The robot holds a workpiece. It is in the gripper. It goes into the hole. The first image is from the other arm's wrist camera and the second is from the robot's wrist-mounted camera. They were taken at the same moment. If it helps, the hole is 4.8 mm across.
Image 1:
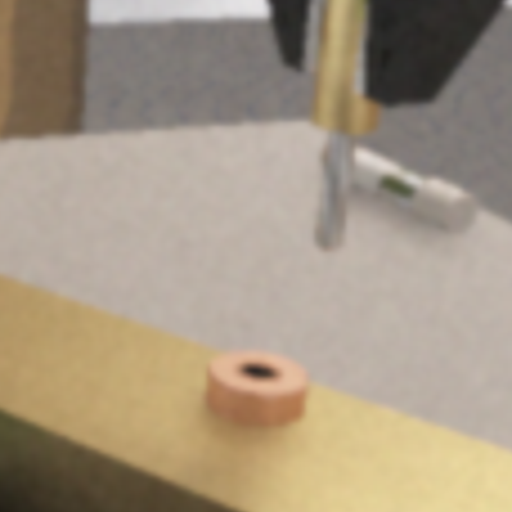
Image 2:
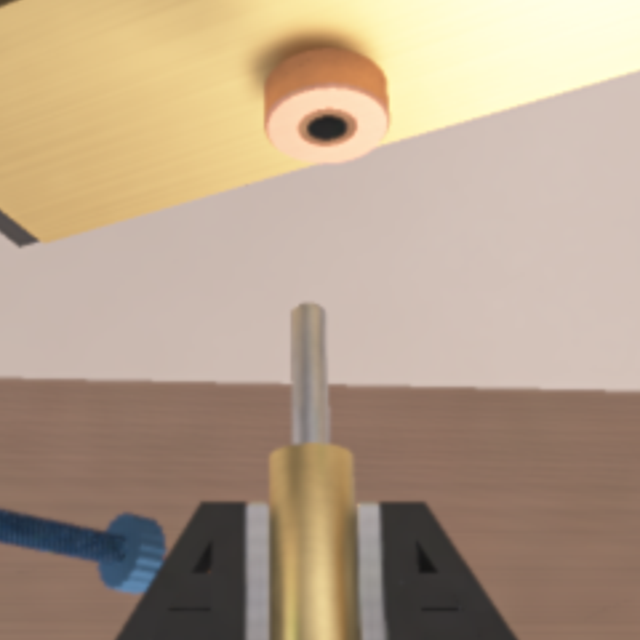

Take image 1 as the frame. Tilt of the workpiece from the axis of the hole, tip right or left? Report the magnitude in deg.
1° left
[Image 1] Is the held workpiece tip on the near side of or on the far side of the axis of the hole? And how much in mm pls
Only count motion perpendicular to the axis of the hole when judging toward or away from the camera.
2.6 mm to the far side
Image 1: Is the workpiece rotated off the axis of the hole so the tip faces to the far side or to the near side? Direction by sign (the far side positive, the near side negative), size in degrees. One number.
1
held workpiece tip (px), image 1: (327, 247)
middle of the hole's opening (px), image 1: (258, 371)
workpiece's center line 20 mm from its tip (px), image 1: (346, 110)
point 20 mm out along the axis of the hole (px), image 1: (272, 242)
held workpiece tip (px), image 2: (308, 308)
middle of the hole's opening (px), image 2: (327, 127)
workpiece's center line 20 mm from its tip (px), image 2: (311, 476)
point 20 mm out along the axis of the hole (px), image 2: (334, 280)
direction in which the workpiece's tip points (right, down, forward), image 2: [0.00, -0.91, 0.42]
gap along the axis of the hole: 19.2 mm
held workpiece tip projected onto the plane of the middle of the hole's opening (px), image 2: (303, 167)
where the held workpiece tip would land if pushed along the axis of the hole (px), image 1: (312, 371)
